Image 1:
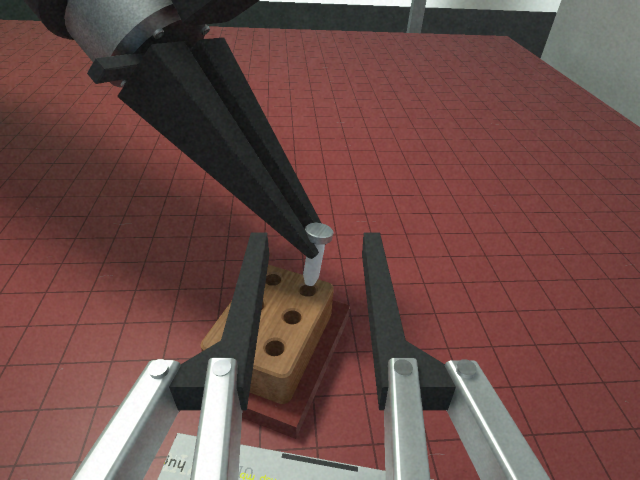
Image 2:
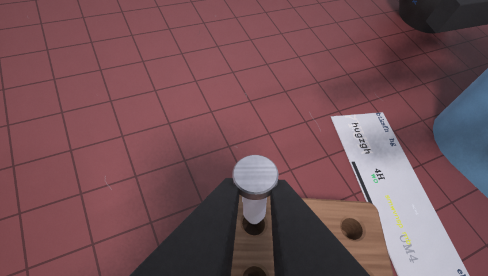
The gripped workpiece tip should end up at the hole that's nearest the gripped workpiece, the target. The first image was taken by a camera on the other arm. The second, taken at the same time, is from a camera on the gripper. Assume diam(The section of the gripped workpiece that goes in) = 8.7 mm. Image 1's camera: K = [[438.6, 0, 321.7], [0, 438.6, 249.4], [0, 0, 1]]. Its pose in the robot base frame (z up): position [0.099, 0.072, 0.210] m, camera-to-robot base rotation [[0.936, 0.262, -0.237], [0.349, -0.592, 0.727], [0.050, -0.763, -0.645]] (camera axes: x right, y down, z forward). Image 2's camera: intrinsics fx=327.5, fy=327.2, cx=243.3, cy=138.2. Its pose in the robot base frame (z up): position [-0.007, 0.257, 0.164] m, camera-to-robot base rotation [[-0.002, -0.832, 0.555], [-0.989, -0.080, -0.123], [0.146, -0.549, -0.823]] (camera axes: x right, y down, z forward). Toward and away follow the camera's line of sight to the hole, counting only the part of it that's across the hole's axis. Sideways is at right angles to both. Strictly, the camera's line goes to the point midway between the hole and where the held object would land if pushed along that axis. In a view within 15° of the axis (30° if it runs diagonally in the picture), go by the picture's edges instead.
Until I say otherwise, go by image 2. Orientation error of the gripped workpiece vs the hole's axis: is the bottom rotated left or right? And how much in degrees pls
Right, 10°
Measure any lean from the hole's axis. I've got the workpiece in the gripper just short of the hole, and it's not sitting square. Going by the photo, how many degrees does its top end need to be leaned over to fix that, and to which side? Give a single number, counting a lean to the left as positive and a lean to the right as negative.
-10°
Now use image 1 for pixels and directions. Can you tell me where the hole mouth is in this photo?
(307, 289)
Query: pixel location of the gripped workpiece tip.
(309, 282)
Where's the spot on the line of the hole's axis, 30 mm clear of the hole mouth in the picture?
(309, 247)
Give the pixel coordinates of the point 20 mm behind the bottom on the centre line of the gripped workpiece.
(315, 252)
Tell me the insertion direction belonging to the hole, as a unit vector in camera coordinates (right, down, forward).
[-0.05, 0.76, 0.64]
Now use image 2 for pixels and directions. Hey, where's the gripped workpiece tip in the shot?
(254, 217)
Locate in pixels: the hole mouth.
(254, 223)
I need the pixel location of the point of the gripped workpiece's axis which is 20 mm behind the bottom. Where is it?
(254, 194)
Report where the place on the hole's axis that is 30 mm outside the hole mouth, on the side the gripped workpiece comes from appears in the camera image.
(269, 193)
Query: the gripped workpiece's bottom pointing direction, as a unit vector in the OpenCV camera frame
[0.01, 0.60, 0.80]
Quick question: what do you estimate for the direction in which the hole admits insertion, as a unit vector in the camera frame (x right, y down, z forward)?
[-0.15, 0.55, 0.82]
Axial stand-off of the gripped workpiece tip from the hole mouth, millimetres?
4.6 mm
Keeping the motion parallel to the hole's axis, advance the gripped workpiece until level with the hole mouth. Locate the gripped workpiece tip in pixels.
(252, 221)
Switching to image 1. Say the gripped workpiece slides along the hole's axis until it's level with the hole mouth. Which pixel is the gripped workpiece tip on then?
(309, 288)
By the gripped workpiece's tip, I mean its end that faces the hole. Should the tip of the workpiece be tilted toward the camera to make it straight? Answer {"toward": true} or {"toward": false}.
{"toward": false}
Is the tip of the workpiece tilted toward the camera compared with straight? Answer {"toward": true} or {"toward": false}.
{"toward": true}
